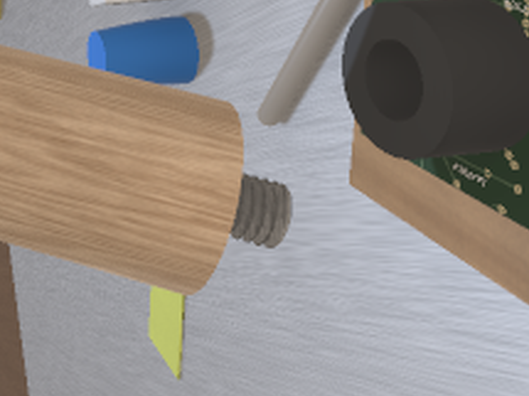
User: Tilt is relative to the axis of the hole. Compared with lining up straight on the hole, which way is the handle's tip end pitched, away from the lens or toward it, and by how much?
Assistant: Toward the lens, 7.0°

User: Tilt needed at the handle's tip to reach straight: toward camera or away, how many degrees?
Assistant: Away, 7.0°

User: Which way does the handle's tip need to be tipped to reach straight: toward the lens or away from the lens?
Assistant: Away from the lens, by 7.0°.

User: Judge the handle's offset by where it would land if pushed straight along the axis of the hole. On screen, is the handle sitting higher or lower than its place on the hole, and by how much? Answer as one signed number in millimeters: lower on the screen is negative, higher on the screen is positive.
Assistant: -17.4 mm

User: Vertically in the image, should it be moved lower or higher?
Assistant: Higher

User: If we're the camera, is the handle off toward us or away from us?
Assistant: away from us

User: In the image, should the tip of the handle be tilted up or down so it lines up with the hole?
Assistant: up
